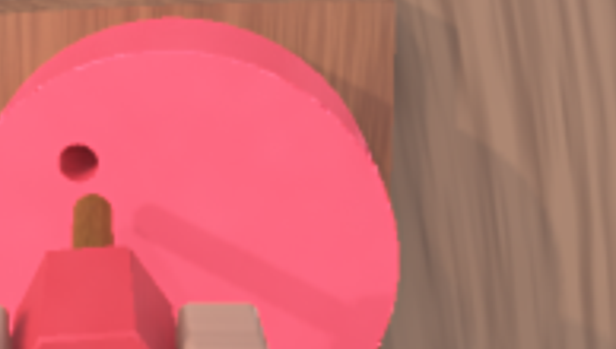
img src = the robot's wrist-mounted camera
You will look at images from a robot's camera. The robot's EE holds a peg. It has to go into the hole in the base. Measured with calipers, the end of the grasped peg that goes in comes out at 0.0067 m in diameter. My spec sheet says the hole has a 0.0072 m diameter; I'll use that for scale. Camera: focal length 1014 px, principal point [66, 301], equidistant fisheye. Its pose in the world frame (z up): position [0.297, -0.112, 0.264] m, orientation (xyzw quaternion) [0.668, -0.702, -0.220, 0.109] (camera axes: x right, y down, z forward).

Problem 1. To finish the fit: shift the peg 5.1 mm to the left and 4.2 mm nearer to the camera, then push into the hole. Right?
No. Swing the peg's back end 7° to the left, pivoting on its tip. Then make that move, and guide it straight in.
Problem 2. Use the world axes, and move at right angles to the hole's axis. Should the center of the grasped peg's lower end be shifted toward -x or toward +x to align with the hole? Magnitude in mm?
+x, 5.8 mm
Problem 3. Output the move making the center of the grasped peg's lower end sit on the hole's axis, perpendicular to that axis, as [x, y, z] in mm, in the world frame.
[5.8, 3.1, 0.0]
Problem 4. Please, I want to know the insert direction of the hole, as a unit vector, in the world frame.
[0.00, 0.00, -1.00]
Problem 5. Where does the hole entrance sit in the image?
[78, 162]
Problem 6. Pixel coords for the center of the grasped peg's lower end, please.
[92, 211]
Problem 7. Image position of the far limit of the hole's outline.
[72, 180]
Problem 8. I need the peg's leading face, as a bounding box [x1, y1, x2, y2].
[72, 193, 112, 229]
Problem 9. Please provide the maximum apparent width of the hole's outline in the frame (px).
41 px
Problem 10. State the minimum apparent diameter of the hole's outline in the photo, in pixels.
38 px
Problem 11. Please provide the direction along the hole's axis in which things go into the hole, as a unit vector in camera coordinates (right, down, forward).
[0.14, -0.46, 0.88]
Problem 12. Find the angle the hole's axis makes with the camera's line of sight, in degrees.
21°
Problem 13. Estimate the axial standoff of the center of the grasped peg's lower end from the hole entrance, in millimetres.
8.7 mm
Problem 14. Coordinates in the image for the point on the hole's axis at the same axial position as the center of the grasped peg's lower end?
[71, 180]
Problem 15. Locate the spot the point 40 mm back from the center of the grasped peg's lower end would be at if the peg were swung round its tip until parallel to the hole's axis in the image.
[57, 324]
